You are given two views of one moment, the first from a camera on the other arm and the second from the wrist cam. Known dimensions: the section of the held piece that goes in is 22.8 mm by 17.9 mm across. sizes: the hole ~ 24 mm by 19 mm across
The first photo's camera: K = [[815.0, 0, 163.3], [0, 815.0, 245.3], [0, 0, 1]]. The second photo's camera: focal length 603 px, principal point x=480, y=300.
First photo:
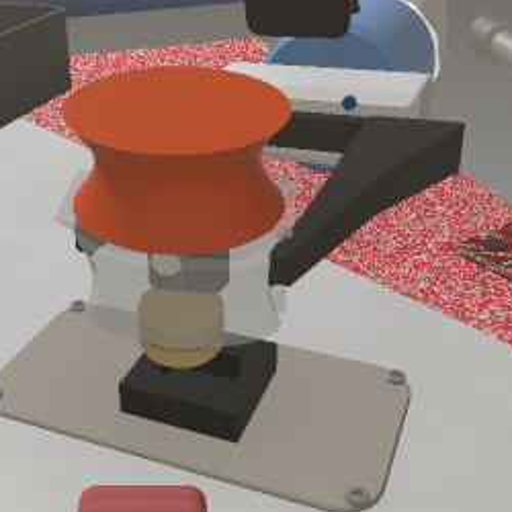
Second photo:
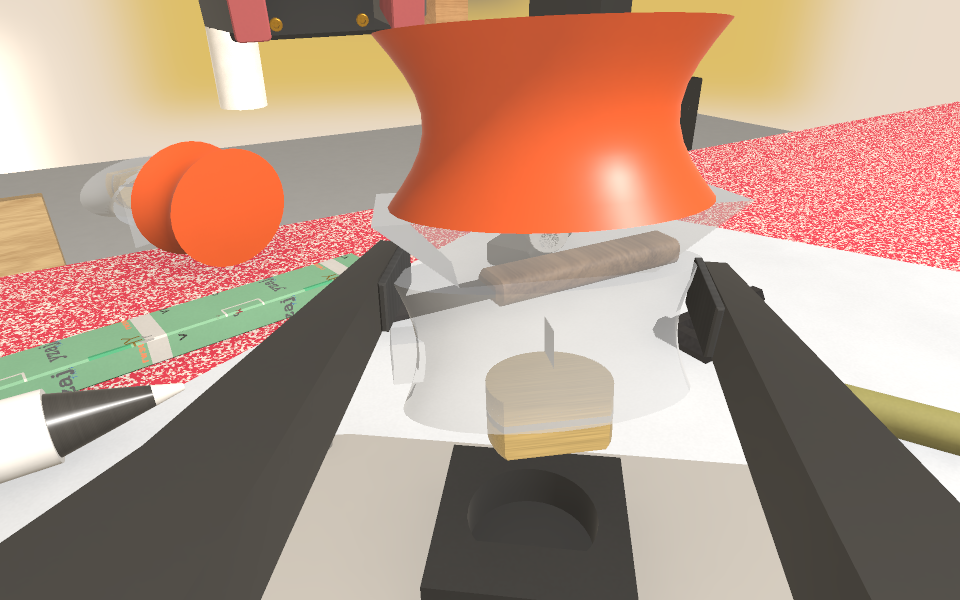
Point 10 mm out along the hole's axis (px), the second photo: x=534, y=473
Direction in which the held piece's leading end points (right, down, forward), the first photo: [0.03, 0.82, 0.57]
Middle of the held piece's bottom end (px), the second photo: x=548, y=435
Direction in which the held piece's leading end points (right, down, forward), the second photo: [0.04, 0.93, 0.36]

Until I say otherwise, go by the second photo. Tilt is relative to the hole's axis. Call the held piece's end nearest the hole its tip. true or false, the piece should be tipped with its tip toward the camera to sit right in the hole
false

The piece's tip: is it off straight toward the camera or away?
Toward, by 6°.
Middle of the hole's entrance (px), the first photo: x=200, y=363
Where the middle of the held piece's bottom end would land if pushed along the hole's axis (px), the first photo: x=182, y=376
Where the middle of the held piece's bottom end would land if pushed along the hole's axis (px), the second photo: x=545, y=484
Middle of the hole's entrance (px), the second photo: x=532, y=514
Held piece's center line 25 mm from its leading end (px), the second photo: x=549, y=310

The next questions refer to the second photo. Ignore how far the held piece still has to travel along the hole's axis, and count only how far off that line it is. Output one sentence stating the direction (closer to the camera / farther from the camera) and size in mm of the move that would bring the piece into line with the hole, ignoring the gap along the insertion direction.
Move it 7.8 mm closer to the camera.

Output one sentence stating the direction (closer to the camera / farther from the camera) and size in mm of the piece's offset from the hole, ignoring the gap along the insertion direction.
The piece is 7.8 mm farther from the camera.
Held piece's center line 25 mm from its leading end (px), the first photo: x=179, y=266

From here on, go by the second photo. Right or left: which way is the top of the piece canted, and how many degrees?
Left, 3 degrees

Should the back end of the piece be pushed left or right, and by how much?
Right, 3°

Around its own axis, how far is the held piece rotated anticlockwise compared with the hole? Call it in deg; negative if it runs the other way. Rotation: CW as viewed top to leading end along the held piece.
14

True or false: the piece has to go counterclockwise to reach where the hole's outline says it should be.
False.
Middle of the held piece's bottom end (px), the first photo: x=181, y=340

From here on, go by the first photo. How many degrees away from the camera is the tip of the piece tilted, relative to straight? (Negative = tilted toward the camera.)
7°

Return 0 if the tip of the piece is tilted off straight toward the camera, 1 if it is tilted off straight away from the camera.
1
